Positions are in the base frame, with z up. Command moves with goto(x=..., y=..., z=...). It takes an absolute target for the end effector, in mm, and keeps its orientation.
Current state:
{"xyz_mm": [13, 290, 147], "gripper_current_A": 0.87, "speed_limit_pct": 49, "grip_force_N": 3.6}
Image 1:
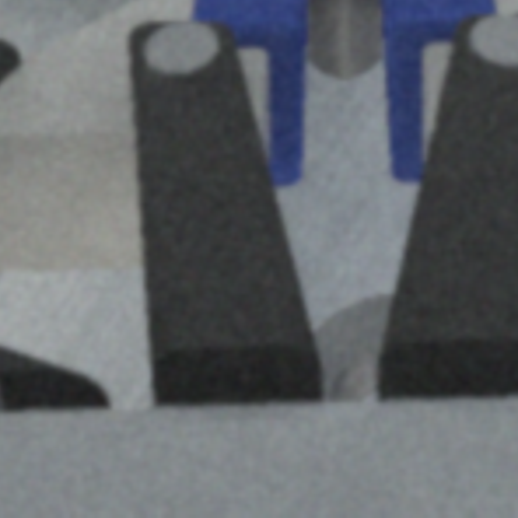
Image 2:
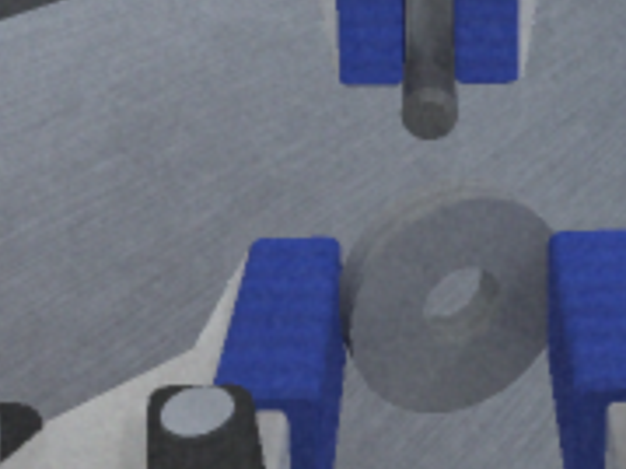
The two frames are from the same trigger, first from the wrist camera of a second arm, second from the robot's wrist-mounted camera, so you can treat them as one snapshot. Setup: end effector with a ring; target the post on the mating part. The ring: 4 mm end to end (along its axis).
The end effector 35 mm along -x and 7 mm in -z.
goto(x=-22, y=290, z=140)
